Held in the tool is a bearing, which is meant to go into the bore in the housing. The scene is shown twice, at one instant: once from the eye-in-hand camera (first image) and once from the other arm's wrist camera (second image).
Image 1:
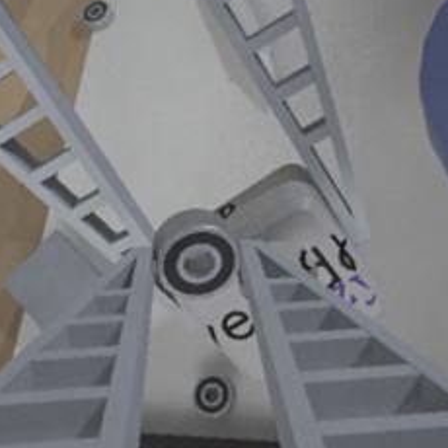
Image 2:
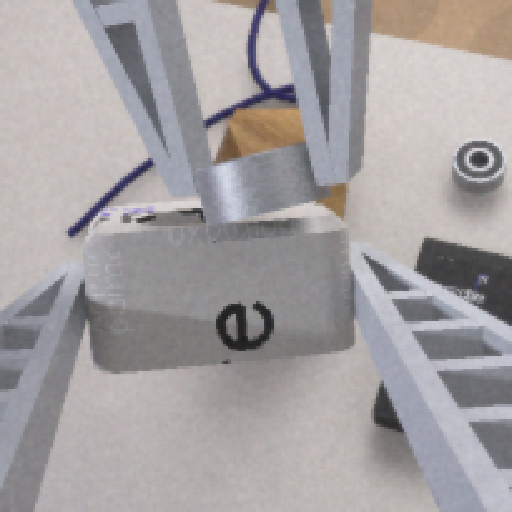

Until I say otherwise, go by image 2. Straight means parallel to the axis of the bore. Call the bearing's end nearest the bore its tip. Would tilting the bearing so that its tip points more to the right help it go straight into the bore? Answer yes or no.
no

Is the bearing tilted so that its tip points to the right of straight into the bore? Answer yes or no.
yes

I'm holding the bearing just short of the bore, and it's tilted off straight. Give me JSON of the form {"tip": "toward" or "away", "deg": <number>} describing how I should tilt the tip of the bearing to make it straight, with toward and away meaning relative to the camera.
{"tip": "away", "deg": 7}

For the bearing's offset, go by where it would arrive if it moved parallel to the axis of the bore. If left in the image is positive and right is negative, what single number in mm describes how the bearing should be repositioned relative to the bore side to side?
+12 mm

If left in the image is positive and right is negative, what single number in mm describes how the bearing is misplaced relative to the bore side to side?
-12 mm

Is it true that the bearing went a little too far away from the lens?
No

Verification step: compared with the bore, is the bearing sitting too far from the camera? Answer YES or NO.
NO

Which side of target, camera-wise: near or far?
Near.
